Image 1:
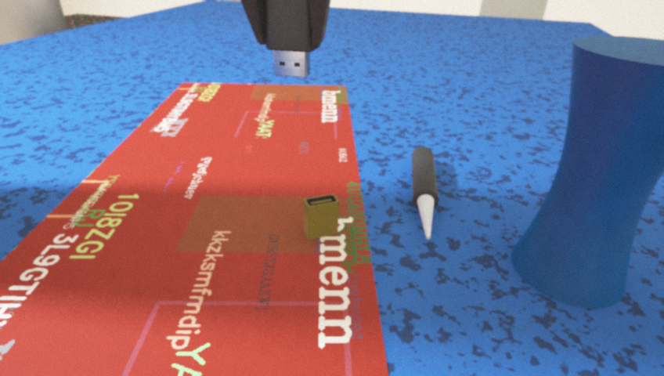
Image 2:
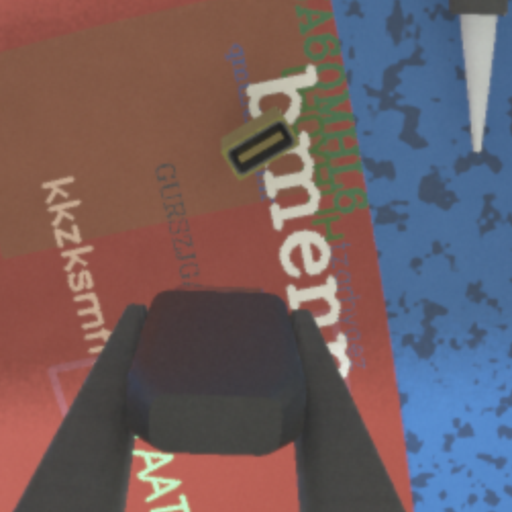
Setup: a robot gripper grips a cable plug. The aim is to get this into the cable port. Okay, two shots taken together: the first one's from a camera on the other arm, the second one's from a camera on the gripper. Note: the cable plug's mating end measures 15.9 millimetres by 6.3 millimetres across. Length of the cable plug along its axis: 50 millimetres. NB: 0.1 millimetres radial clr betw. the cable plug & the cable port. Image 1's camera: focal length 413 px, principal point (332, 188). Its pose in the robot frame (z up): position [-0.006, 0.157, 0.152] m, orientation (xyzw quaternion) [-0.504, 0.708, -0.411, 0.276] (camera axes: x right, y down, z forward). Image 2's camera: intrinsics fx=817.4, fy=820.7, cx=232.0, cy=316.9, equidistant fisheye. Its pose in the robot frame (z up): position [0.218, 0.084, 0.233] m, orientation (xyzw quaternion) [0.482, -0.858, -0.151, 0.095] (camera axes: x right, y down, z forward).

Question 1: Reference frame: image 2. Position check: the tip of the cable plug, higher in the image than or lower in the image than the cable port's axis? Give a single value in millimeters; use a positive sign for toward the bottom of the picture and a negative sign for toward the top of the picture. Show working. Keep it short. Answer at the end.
Tip at (219, 303), cable port at (260, 147)
Gap along the axis ≈ 76.0 mm
Pushed straight in, it lands at (218, 206)
Its miss has a component of 58.5 px toward the bottom of the picture
Scale that way ≈ 3.77 px/mm
Offset = 58.5 / 3.77 = 15.5 mm
Answer: +15.5

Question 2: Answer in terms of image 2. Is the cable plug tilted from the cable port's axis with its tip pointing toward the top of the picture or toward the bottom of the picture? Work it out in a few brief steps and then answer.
Tip at (219, 303)
30 mm back along its center line: (217, 364)
If it were straight, that would be at (219, 375)
The difference has a component of 10.7 px toward the top of the picture
At about 6.55 px/mm, that's 10.7 / 6.55 = 1.6 mm
Its back end leans asin(1.6 / 30) = 3° that way, so its tip points toward the bottom of the picture
Answer: down

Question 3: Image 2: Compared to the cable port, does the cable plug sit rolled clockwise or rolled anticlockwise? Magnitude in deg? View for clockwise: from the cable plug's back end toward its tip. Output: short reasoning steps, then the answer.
Across its tip, its midline runs from (173, 302) to (264, 305)
Matched to the cable port, that would run from (180, 326) to (258, 280)
So it's rolled about 33° clockwise
Answer: 33 deg clockwise

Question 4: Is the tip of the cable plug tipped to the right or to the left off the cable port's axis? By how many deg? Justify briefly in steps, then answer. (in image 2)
Tip at (219, 303)
30 mm back along its center line: (217, 364)
If it were straight, that would be at (219, 375)
The difference has a component of 2.6 px to the left
At about 7.16 px/mm, that's 2.6 / 7.16 = 0.4 mm
Its back end leans asin(0.4 / 30) = 1° that way, so its tip points to the right
Answer: 1 deg right
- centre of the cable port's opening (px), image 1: (321, 200)
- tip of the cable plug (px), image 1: (292, 74)
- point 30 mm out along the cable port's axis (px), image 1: (321, 153)
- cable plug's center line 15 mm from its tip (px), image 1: (291, 40)
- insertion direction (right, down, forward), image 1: [-0.02, 0.86, 0.51]
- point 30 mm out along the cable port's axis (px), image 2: (267, 168)
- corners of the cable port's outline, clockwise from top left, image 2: (227, 153), (281, 121), (294, 142), (240, 174)
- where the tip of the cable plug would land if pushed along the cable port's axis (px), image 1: (295, 212)
